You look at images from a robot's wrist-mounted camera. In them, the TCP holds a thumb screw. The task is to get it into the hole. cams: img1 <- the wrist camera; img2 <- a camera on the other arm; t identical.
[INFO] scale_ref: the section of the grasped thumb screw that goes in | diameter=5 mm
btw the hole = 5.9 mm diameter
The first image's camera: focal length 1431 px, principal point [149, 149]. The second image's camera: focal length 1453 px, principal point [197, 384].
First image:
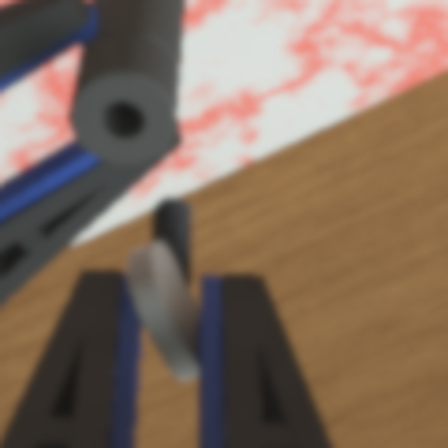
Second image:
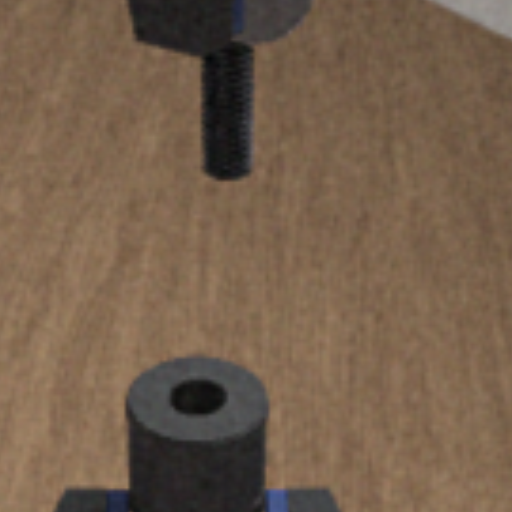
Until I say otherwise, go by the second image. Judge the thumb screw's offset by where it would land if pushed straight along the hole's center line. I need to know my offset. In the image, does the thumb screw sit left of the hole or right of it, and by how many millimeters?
Right of it, 2.8 mm
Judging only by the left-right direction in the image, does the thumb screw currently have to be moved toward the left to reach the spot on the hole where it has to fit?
Yes
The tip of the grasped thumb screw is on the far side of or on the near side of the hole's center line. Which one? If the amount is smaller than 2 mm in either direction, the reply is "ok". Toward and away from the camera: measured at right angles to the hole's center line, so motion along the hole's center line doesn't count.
far side
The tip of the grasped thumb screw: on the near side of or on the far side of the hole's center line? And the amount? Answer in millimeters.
far side, 7.3 mm
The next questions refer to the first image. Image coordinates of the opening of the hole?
[122, 120]
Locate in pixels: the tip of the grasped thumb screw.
[172, 212]
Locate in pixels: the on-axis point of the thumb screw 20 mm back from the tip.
[169, 318]
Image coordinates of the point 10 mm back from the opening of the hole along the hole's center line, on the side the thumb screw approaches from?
[116, 163]
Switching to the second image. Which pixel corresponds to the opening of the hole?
[197, 396]
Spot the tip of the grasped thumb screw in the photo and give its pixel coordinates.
[227, 170]
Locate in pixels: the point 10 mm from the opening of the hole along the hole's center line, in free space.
[197, 317]
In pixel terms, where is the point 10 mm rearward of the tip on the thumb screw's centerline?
[227, 73]
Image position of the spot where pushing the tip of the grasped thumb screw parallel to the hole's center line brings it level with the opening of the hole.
[224, 353]
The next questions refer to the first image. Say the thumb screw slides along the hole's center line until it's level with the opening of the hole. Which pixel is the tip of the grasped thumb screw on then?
[180, 112]
